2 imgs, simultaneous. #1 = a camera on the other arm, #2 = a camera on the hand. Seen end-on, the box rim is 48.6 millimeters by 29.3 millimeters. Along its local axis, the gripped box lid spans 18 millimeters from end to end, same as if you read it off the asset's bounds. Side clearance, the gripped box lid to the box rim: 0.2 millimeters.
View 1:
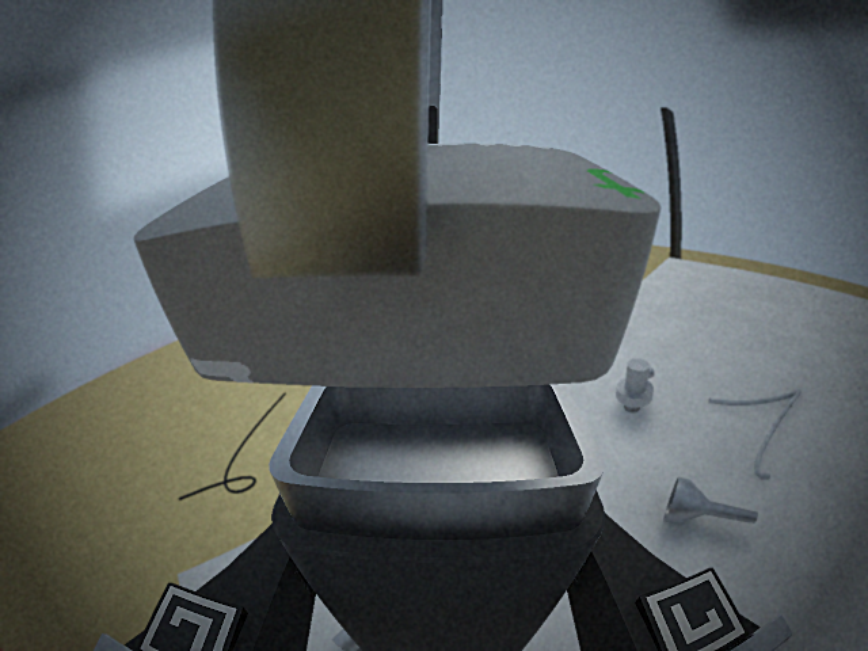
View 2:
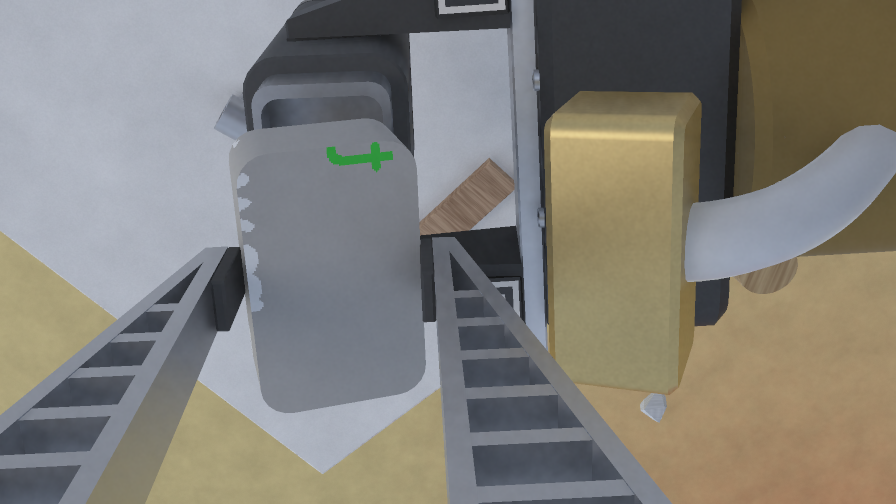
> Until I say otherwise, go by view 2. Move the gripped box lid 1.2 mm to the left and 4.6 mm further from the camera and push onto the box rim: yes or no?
No. That move goes the wrong way. Tilt the gripped box lid's back end 14° to the left and 4° further from the camera, pivoting on its leading end. Shift the gripped box lid 1.2 mm to the left and 4.6 mm nearer to the camera. Then guide it straight on.
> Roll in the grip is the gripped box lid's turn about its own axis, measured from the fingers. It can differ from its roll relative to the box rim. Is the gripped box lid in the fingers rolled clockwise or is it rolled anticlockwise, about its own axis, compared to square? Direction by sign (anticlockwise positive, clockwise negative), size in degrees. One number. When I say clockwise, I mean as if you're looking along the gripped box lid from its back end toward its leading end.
0
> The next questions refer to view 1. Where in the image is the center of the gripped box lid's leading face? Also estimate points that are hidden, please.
(396, 299)
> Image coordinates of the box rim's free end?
(436, 422)
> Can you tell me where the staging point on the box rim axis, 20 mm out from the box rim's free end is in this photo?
(432, 302)
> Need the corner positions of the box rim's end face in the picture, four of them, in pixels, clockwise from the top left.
(318, 373), (558, 371), (613, 479), (259, 478)
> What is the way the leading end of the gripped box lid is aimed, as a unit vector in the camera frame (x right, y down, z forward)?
[0.03, 0.80, 0.61]
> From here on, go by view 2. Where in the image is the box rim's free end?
(328, 193)
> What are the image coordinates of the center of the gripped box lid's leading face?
(321, 248)
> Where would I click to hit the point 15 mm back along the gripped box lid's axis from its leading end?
(334, 276)
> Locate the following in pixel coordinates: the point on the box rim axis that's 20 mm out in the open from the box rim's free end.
(320, 225)
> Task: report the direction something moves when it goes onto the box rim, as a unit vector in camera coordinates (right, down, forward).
[-0.04, -0.38, 0.93]
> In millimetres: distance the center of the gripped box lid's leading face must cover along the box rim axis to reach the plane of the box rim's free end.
20.5 mm
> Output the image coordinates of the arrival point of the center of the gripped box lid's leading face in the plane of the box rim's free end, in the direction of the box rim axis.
(329, 214)
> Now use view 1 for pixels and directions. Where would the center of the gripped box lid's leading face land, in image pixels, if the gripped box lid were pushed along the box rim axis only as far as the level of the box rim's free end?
(406, 421)
